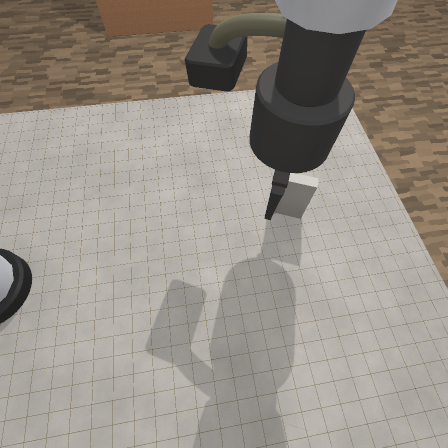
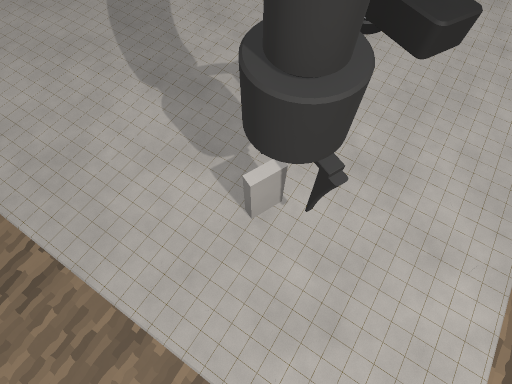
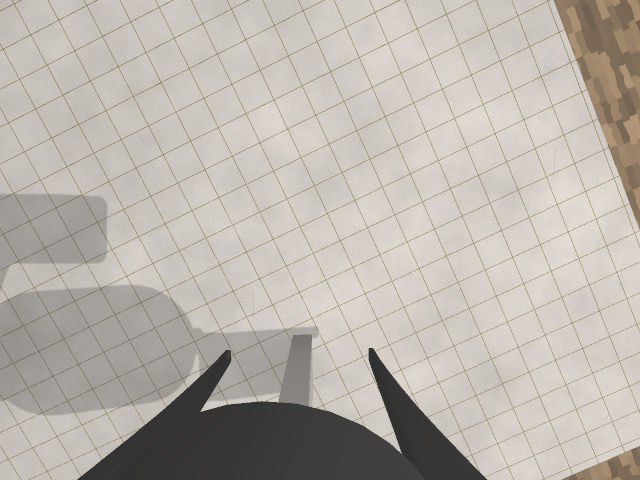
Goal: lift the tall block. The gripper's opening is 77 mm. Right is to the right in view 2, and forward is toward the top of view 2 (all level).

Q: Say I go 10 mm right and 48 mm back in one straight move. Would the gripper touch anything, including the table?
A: Yes
